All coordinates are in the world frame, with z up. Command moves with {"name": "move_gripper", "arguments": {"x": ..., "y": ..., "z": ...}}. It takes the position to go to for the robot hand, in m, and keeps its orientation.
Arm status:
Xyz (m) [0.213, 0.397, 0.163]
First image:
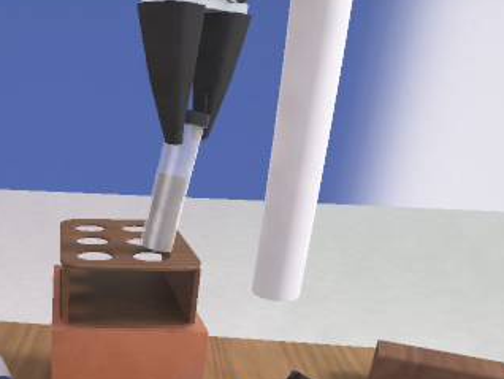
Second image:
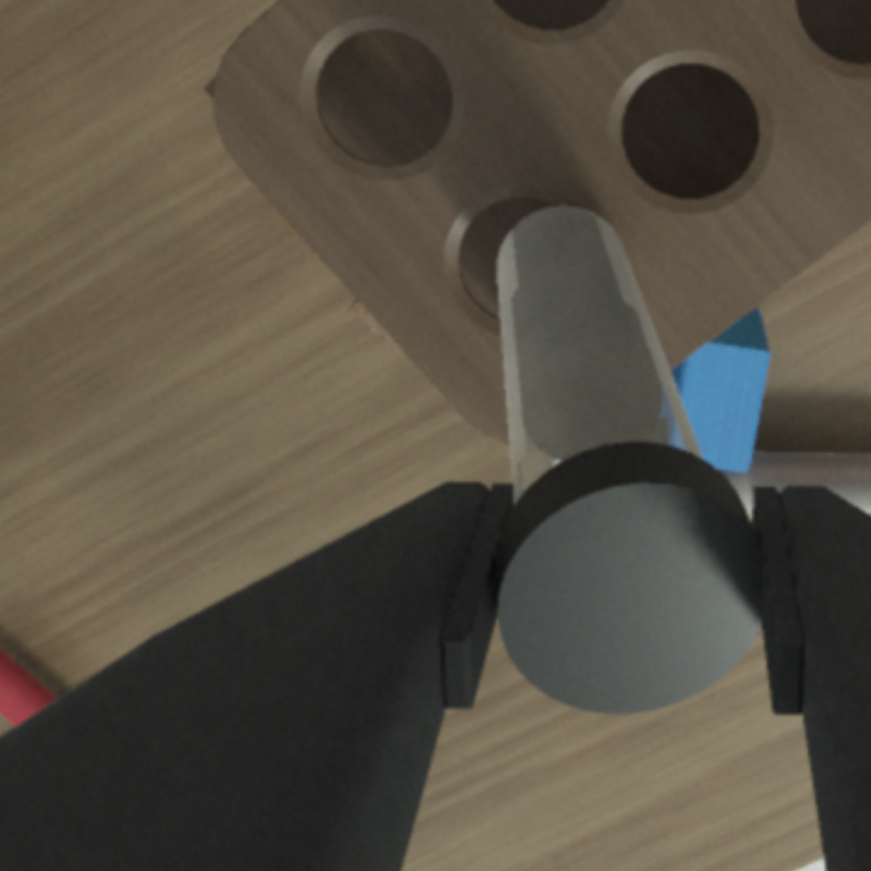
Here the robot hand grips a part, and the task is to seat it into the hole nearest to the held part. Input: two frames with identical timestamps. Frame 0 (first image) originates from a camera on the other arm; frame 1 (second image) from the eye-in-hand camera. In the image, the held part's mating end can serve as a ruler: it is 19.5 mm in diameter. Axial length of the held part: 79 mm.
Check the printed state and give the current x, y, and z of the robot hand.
[0.213, 0.397, 0.163]

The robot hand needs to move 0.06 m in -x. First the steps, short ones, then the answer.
Now at [0.213, 0.397, 0.163]
Move by [-0.060, 0.000, 0.000]
x: 0.213 - 0.060 = 0.153
y: 0.397 + 0.000 = 0.397
z: 0.163 + 0.000 = 0.163
=> {"name": "move_gripper", "arguments": {"x": 0.153, "y": 0.397, "z": 0.163}}
